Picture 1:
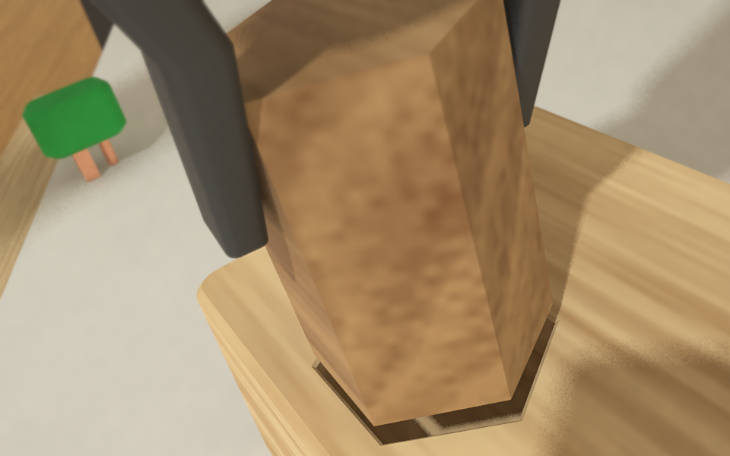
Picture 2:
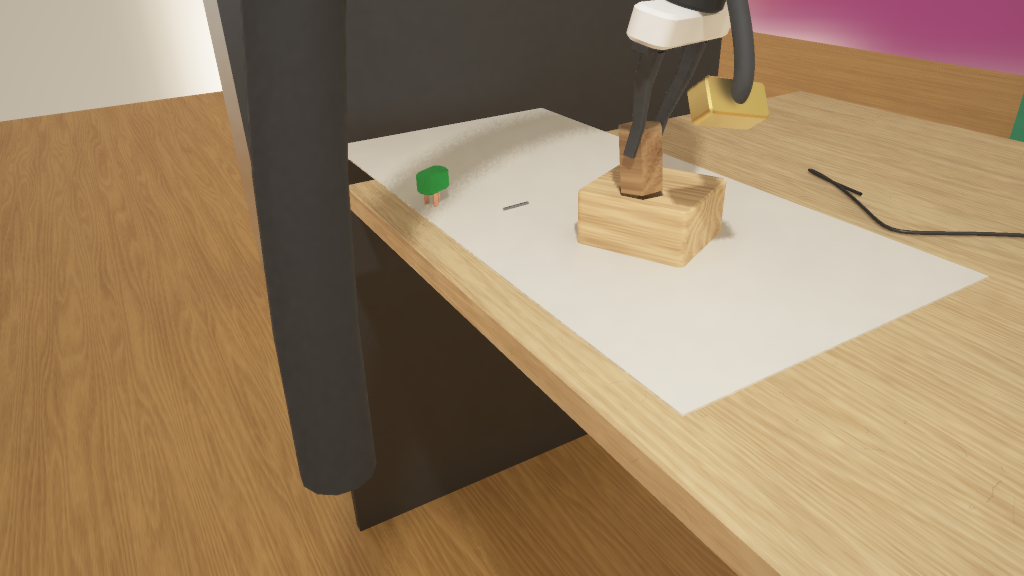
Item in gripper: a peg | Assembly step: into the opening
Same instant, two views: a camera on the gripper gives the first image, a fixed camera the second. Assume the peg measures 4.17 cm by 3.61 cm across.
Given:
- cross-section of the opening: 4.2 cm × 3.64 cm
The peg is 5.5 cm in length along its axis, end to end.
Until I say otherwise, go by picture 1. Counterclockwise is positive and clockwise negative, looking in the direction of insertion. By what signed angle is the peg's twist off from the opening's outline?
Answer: -2.2°

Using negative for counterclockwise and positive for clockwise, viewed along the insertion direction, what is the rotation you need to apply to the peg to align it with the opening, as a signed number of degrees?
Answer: -2.2°

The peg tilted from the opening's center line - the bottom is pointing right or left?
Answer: right

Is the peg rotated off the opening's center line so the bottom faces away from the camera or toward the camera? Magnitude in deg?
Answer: toward, 2.0°

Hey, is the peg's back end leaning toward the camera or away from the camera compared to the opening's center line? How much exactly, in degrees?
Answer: away, 2.0°
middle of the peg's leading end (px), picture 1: [430, 329]
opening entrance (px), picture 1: [433, 343]
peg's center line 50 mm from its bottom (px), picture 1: [347, 59]
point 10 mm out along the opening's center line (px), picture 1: [425, 301]
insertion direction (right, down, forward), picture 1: [0.20, 0.78, 0.59]
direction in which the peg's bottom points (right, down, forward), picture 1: [0.27, 0.79, 0.56]
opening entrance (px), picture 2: [640, 191]
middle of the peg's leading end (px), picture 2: [641, 187]
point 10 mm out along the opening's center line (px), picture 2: [641, 180]
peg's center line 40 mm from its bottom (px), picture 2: [640, 143]
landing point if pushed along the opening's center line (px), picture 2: [640, 191]
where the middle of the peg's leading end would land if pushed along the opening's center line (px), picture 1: [433, 343]

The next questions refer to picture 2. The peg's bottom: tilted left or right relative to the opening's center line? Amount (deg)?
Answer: right, 4.4°

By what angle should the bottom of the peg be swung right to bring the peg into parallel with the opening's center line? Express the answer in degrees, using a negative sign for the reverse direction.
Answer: -4.4
